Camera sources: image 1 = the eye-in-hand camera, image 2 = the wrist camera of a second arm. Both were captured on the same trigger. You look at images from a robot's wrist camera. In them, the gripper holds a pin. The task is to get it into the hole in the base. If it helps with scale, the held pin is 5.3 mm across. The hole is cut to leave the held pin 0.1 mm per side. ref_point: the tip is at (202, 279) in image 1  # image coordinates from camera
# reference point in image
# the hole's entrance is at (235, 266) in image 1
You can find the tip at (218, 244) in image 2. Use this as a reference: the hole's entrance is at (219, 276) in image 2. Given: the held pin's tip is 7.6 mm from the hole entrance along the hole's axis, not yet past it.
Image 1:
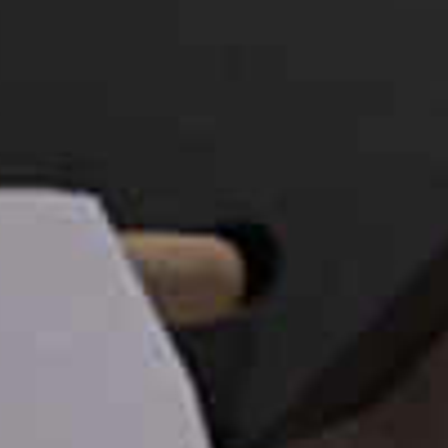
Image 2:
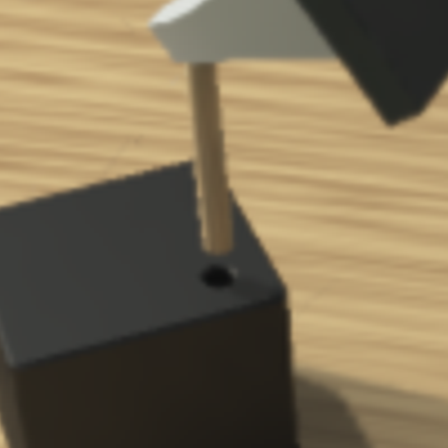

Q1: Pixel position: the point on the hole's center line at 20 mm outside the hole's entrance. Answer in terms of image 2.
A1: (210, 184)
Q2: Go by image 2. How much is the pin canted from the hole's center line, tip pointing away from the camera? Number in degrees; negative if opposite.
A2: 1
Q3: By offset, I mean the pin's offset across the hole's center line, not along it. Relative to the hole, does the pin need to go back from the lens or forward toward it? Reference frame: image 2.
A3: Back from the lens, 1 mm.
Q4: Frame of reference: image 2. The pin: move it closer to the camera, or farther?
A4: Farther
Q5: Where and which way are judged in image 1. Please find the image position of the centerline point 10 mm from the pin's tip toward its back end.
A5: (157, 280)
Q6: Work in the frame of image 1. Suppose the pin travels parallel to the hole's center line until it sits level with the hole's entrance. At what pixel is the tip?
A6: (229, 278)
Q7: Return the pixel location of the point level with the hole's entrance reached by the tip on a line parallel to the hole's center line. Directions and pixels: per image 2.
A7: (222, 278)
